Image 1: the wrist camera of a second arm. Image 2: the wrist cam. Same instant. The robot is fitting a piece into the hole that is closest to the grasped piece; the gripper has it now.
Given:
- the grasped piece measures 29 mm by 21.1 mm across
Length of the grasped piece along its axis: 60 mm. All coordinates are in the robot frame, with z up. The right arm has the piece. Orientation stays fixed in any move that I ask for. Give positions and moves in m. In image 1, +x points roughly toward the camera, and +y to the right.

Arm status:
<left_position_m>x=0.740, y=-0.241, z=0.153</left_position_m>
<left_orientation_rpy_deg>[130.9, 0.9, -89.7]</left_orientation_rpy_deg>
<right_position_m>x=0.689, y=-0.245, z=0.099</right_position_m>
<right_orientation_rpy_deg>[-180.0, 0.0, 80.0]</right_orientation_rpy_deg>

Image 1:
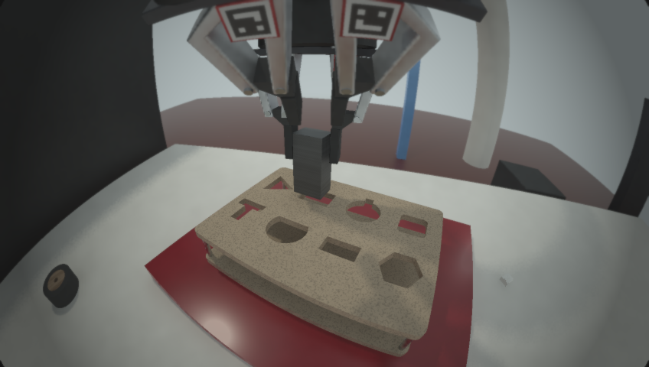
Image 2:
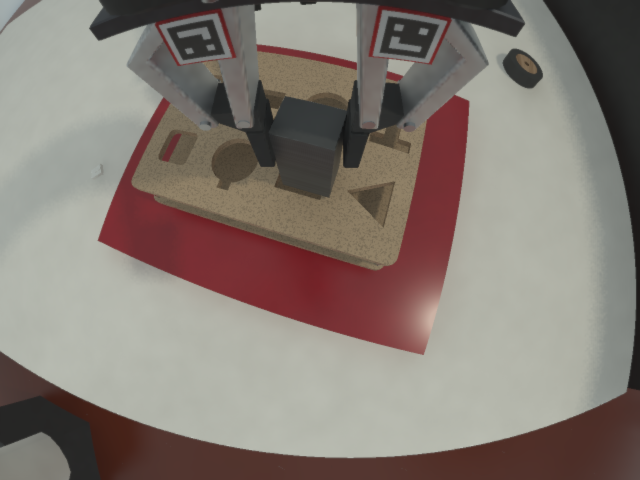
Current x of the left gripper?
0.740

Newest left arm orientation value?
[130.9, 0.9, -89.7]

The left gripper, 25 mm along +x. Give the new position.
x=0.765, y=-0.241, z=0.153
